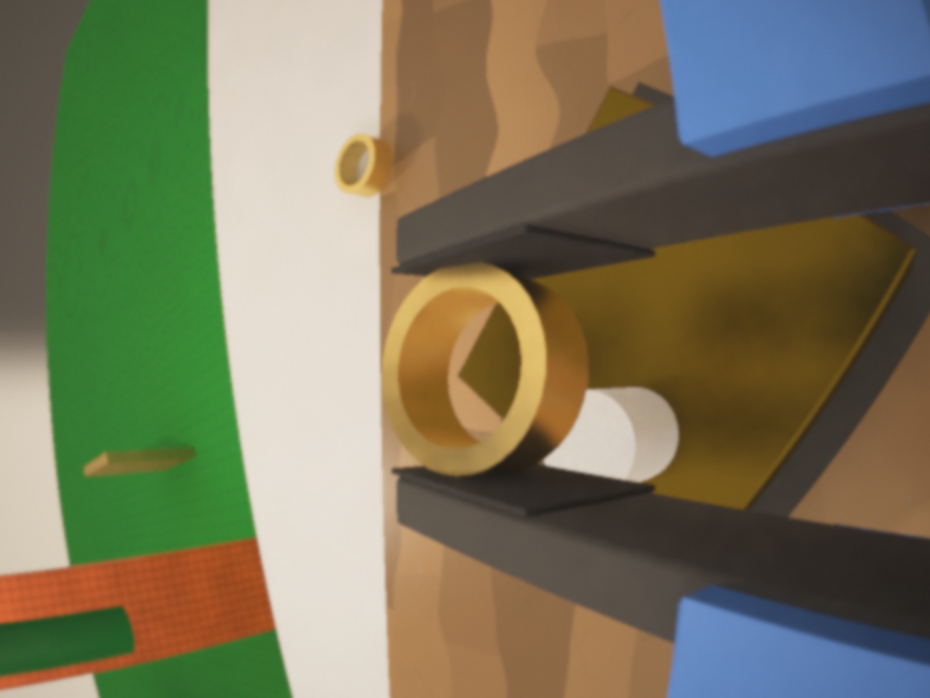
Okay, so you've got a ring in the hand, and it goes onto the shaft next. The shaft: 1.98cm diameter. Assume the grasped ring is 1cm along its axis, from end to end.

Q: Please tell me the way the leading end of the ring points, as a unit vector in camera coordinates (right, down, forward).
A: [0.68, 0.09, 0.73]

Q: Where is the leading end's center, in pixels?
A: (503, 374)

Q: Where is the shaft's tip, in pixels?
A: (586, 444)

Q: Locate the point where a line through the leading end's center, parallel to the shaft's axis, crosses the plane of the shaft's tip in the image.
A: (607, 373)

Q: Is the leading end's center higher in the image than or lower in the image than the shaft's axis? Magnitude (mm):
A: 12.3 mm higher

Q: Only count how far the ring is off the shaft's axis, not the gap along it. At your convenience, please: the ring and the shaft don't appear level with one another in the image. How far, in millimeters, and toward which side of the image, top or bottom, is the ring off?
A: Toward the top, 12.3 mm

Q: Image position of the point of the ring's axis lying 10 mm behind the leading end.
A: (455, 367)

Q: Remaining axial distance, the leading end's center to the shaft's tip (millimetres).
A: 31.1 mm

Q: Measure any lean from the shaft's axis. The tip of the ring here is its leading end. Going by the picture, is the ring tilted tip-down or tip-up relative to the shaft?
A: tip-down

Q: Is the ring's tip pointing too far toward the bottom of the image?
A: Yes

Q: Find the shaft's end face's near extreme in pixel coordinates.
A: (634, 440)

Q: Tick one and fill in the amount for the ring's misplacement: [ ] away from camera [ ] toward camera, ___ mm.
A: Toward camera, 5.8 mm

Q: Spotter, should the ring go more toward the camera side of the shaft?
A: No

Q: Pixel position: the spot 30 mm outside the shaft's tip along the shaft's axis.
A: (484, 464)

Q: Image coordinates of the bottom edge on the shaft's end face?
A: (591, 497)
